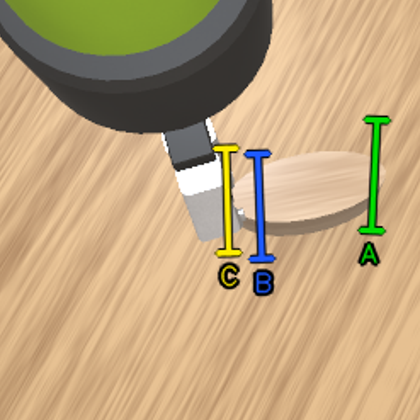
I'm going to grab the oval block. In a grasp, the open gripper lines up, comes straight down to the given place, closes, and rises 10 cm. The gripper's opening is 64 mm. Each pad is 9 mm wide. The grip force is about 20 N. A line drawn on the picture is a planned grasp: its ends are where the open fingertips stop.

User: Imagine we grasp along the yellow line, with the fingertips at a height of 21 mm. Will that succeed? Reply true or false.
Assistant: false
